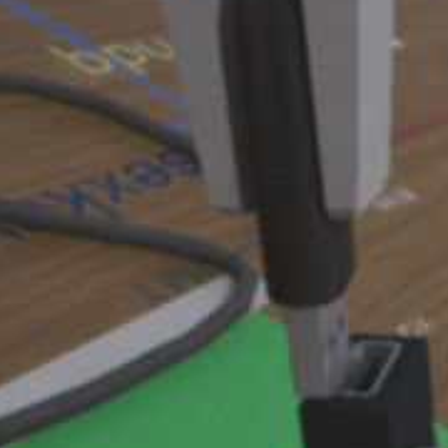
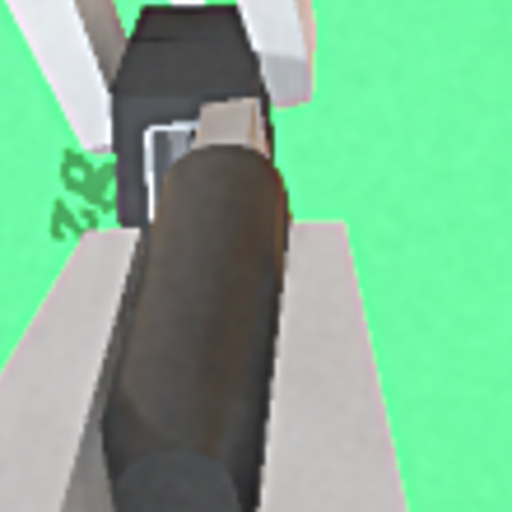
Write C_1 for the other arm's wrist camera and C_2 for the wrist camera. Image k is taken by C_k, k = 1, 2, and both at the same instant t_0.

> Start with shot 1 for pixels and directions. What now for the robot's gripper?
Roll the held flash drive 7° clockwise, as seen from its rear end. Move the held flash drive 5.2 mm right and 0.9 mm away from the camera. Then push it straight in.

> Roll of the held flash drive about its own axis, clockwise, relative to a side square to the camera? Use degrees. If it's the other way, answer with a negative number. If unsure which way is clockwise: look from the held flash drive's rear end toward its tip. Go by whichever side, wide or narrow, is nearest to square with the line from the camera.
15

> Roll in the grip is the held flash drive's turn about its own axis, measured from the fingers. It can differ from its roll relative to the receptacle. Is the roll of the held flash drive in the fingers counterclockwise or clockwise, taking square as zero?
counterclockwise
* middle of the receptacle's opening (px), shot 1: [365, 367]
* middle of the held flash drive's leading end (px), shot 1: [323, 374]
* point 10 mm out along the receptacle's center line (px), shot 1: [357, 293]
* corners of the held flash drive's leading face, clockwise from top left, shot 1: [316, 352], [350, 351], [331, 398], [293, 398]
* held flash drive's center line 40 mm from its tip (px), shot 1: [287, 49]
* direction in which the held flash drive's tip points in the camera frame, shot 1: [0.06, 0.94, 0.34]
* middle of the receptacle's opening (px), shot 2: [187, 204]
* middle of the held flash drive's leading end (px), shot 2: [242, 171]
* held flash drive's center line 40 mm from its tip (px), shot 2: [199, 434]
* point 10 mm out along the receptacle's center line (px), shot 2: [175, 257]
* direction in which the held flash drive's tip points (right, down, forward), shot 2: [-0.05, -0.25, 0.97]
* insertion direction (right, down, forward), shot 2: [-0.05, -0.23, 0.97]
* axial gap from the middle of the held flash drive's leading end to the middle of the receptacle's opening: 0.3 mm
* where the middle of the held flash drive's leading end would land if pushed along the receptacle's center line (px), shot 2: [243, 169]
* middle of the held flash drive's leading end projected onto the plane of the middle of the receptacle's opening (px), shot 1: [323, 376]
